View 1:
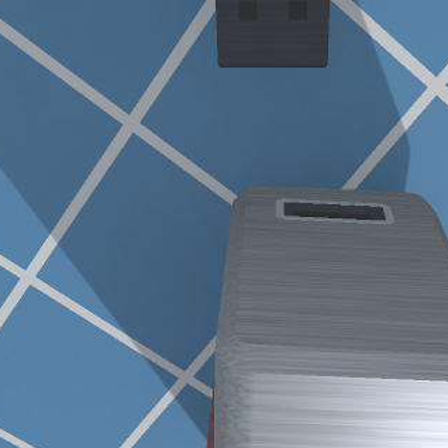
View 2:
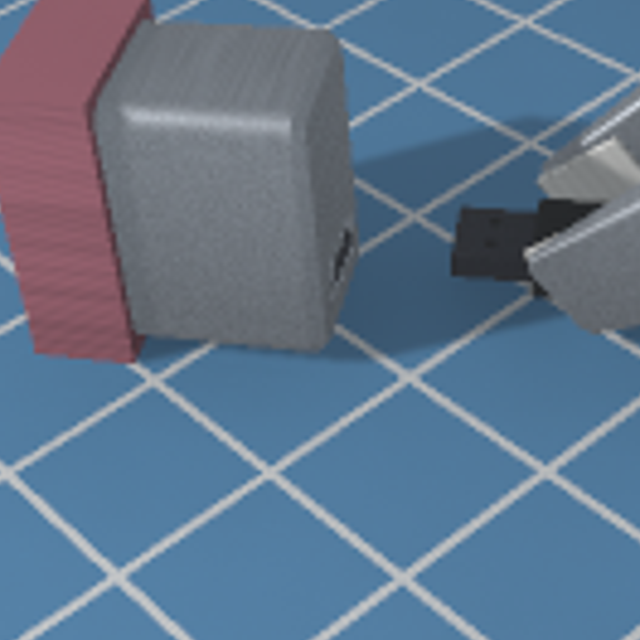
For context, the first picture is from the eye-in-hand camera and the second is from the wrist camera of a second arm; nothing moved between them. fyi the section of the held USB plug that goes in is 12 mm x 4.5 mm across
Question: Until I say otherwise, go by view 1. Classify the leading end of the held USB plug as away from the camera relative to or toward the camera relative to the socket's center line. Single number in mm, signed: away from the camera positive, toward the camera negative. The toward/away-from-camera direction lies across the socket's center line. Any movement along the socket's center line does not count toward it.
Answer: +1.4
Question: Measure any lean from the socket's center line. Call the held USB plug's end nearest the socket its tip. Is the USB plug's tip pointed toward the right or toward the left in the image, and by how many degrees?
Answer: Toward the right, 3°
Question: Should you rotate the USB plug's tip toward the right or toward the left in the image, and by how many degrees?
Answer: Toward the left, 3°
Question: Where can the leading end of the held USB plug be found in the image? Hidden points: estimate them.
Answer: [272, 64]
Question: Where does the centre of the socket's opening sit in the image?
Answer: [334, 211]
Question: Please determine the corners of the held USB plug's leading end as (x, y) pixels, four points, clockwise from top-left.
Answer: [220, 60], [325, 60], [327, 68], [217, 68]
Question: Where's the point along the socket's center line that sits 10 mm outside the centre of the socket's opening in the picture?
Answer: [342, 127]
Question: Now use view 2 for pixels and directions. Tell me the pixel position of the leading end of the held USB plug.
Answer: [455, 241]
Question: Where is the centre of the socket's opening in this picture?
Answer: [341, 256]
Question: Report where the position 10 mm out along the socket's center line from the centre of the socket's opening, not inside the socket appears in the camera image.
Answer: [406, 262]
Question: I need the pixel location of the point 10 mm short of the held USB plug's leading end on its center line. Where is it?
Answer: [521, 246]
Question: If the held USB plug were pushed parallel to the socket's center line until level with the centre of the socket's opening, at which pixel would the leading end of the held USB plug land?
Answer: [353, 232]
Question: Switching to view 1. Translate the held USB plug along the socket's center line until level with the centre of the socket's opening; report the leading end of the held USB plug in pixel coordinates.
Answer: [266, 202]
